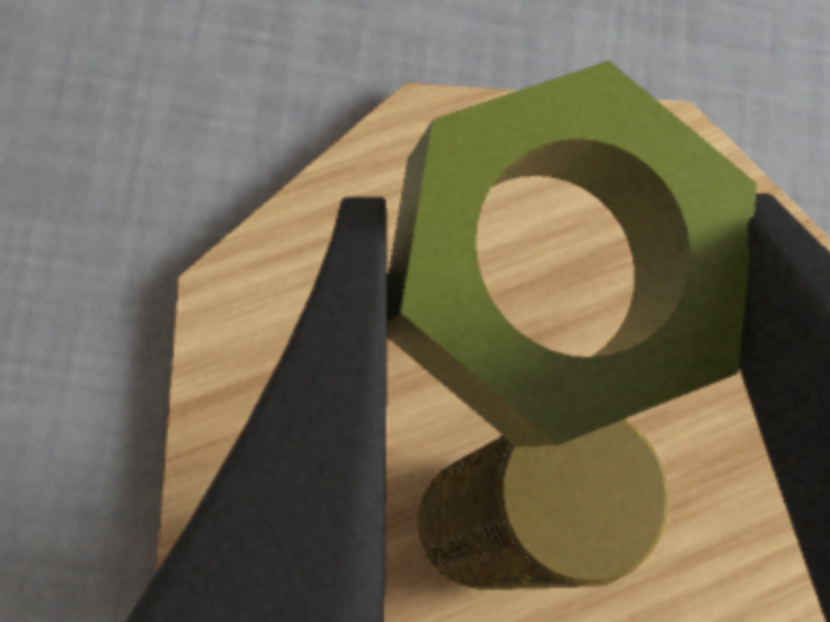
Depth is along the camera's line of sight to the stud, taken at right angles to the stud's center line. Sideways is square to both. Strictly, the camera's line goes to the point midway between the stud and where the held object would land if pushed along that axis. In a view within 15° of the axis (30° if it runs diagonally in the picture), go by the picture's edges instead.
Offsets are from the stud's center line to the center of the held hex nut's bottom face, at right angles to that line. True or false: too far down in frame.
False
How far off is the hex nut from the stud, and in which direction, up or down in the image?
26.8 mm up
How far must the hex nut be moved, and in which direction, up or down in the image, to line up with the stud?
26.8 mm down
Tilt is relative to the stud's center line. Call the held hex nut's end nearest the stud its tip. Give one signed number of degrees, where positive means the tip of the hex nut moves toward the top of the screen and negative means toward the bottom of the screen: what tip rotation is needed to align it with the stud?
-5
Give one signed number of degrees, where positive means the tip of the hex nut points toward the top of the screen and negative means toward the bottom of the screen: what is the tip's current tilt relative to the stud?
5
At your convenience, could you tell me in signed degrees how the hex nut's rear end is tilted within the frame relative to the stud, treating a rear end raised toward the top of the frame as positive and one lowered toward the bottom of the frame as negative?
-5°
